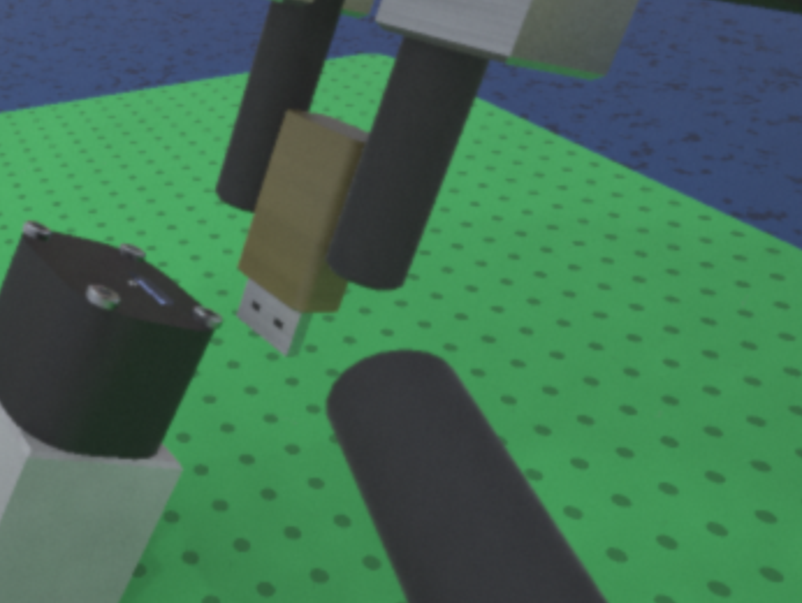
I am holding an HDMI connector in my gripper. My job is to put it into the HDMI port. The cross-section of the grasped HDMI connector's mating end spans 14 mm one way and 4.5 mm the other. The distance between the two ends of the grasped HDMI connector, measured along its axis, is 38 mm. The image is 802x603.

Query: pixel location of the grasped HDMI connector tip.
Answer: x=269, y=336

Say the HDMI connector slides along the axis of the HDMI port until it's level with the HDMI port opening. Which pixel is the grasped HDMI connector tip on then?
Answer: x=249, y=377

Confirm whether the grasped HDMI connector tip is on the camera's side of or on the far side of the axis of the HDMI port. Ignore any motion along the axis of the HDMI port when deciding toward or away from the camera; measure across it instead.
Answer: camera's side

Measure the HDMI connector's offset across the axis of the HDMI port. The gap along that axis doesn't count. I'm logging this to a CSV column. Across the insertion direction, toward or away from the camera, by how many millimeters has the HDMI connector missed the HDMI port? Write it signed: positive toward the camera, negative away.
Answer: 24.9

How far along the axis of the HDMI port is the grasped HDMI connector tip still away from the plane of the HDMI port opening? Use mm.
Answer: 8.3 mm

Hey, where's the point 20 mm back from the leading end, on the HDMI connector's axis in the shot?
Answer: x=305, y=231

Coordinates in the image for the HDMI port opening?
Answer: x=152, y=288

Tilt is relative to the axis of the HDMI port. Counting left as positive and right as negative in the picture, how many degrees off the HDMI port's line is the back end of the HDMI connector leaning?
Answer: 7°

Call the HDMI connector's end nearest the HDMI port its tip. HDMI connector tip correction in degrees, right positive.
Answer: -7
